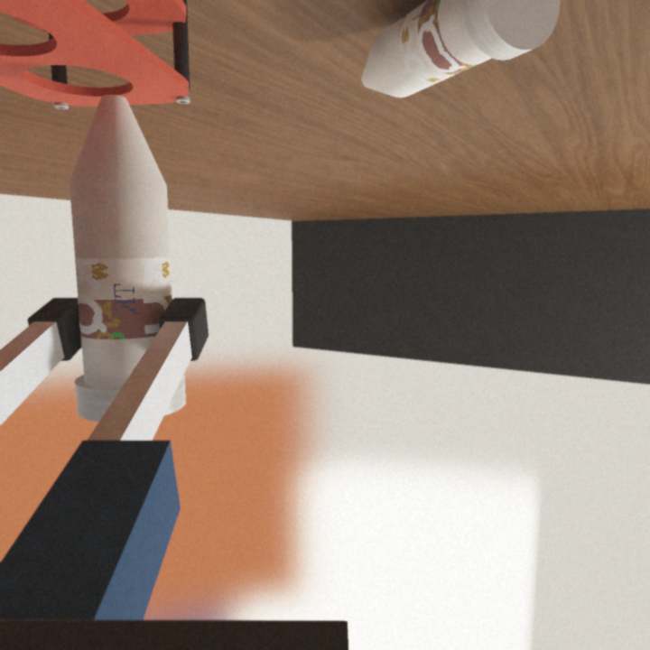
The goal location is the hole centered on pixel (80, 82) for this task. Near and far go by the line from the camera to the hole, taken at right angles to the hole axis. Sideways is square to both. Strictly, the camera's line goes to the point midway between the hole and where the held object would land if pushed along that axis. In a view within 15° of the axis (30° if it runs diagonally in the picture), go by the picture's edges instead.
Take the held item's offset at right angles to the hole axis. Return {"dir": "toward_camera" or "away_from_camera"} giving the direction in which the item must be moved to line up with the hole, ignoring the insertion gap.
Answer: {"dir": "away_from_camera"}
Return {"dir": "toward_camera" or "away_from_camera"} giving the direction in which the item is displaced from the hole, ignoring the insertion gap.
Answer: {"dir": "toward_camera"}
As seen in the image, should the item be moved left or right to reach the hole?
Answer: Left
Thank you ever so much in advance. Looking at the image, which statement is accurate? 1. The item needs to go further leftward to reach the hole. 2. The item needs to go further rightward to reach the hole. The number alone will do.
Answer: 1
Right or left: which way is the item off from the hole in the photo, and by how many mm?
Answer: Right, 9.1 mm
